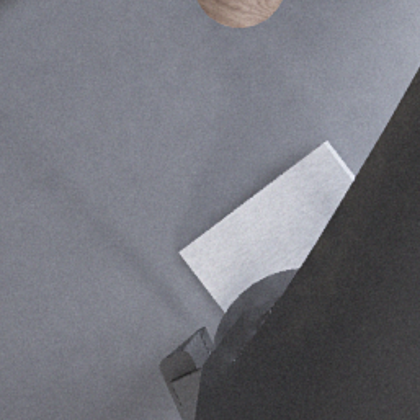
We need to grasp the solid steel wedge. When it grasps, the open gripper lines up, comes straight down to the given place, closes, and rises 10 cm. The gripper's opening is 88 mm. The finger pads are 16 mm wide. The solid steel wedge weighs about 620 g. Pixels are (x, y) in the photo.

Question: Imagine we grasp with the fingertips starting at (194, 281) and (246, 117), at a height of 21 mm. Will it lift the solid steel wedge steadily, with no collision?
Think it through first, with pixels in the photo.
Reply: Way in: clear.
Between the pads: nothing. They close 10 mm short of it.
Answer: No.
